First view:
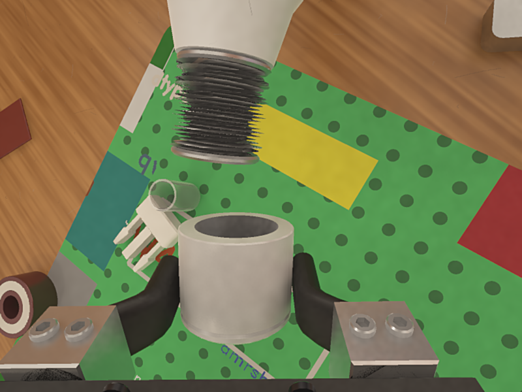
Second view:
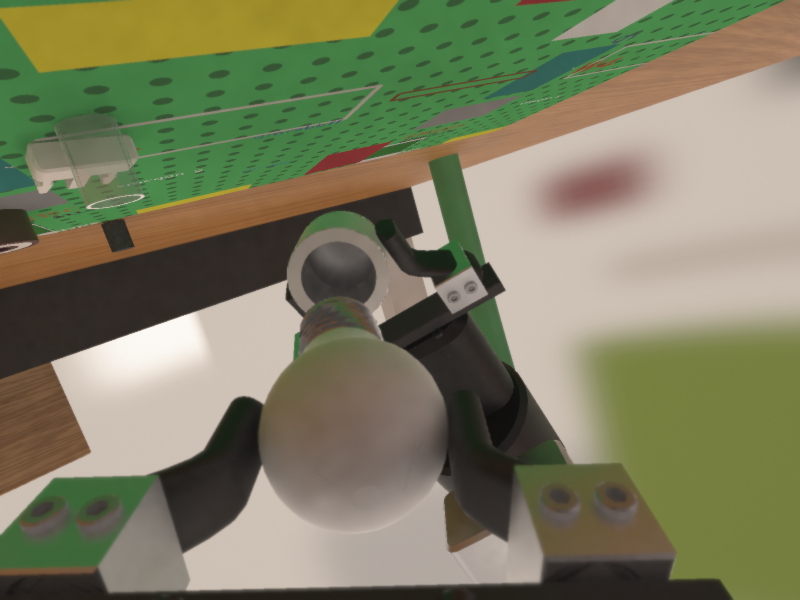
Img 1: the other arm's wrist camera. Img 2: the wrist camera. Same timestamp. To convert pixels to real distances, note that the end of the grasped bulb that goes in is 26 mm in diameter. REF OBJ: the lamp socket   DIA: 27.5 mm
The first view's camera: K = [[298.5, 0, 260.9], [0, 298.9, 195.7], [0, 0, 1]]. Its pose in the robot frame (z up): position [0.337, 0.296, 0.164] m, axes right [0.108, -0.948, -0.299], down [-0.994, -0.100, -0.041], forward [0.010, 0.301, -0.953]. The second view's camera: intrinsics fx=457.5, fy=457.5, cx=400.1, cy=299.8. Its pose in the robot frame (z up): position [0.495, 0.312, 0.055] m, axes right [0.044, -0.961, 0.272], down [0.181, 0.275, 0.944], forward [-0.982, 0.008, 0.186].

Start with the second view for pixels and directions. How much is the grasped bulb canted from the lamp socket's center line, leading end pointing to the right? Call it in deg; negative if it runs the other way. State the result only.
-6.8
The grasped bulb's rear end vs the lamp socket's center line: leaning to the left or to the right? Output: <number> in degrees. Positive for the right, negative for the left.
6.8
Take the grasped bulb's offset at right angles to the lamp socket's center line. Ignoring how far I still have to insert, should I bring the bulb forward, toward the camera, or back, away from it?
I should bring it forward.
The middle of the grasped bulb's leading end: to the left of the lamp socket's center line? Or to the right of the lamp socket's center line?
Right
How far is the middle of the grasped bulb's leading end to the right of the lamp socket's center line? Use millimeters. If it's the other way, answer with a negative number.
2.5
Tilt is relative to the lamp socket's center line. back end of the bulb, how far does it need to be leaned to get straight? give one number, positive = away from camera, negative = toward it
+2.3°
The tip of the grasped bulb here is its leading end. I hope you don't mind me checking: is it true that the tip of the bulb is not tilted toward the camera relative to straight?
Yes
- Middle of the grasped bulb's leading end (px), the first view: (216, 157)
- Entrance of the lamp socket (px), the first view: (236, 225)
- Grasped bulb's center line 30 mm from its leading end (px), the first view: (227, 44)
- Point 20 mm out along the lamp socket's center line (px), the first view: (237, 164)
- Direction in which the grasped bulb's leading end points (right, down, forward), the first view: [-0.13, 0.97, 0.23]
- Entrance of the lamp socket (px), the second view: (338, 278)
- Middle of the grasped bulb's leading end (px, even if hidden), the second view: (338, 331)
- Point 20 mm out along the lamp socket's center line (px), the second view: (335, 298)
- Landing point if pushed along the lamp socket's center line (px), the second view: (342, 304)
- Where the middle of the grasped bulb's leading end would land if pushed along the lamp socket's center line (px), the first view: (216, 233)
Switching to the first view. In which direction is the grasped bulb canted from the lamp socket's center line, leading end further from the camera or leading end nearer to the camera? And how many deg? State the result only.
Further, 3.8°
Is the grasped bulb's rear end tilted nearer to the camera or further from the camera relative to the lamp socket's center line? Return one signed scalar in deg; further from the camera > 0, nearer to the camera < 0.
-3.8
